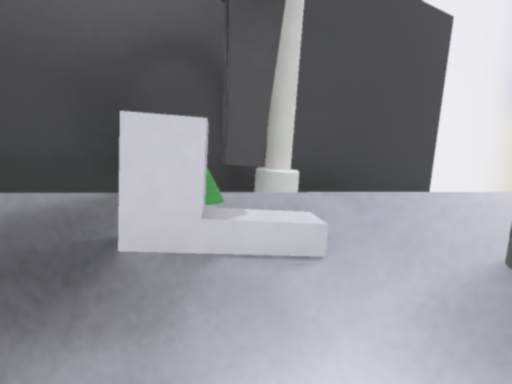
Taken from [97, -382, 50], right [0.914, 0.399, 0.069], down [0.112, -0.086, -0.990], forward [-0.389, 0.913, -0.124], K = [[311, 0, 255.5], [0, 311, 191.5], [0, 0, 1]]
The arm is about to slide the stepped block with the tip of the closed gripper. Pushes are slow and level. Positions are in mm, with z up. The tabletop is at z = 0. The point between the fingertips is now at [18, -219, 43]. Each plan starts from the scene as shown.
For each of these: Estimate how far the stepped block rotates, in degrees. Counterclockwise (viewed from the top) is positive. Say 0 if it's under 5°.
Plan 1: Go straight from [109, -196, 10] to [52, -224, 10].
0
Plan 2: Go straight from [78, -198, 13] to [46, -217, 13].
0
